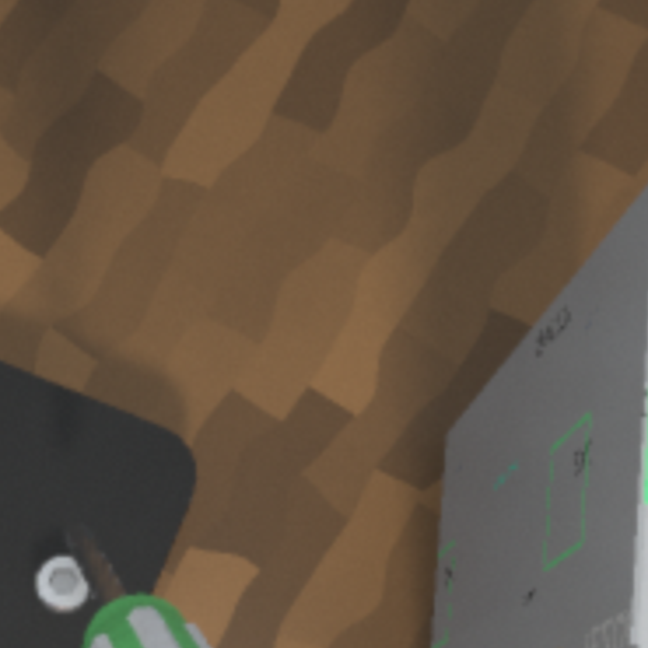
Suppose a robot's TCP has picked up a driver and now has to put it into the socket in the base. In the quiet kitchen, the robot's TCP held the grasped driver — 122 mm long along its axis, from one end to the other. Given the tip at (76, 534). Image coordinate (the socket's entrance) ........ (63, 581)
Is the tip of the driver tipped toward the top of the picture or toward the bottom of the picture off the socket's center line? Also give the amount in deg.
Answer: 30° up

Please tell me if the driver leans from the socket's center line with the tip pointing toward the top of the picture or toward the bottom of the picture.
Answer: up

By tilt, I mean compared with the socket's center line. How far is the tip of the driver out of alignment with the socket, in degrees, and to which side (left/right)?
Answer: 8 degrees, left

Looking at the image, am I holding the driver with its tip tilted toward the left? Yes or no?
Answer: Yes

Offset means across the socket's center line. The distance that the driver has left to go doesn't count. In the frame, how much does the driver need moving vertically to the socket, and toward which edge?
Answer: 5 mm, toward the bottom edge

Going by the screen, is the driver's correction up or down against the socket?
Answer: The correction is down on the screen.

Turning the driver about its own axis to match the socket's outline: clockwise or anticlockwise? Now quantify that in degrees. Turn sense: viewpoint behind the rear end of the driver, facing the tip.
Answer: Hard to tell from this view: probably between 51° clockwise and 19° clockwise. I'd look again from closer, or from another side.
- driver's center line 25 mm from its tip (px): (102, 582)
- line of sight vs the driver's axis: 17°
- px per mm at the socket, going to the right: 6.3

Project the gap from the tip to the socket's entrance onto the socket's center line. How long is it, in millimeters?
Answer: Unclear when looking along the axis: roughly 0 to 16 mm. A side view would settle it.
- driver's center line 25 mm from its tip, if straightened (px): (79, 488)
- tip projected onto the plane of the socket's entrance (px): (76, 549)
